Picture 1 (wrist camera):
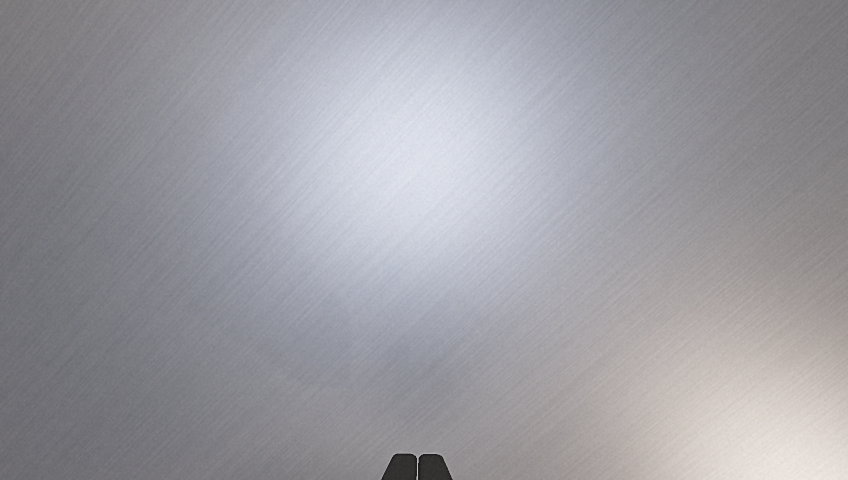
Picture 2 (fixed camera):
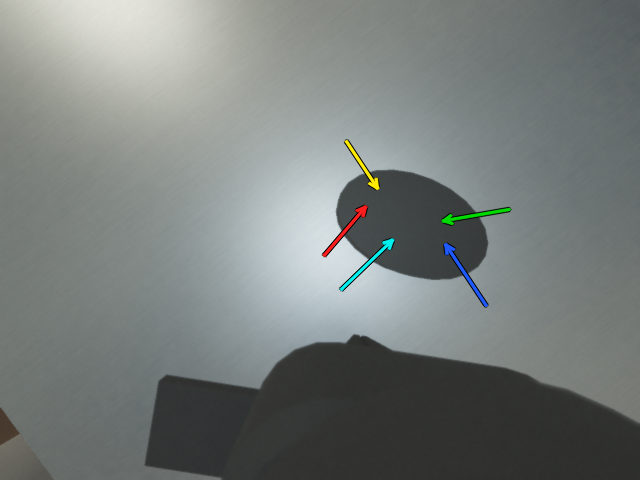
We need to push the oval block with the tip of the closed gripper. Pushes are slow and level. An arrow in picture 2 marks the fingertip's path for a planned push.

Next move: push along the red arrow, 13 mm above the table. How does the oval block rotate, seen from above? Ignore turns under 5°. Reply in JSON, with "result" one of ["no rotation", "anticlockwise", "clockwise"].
{"result": "clockwise"}
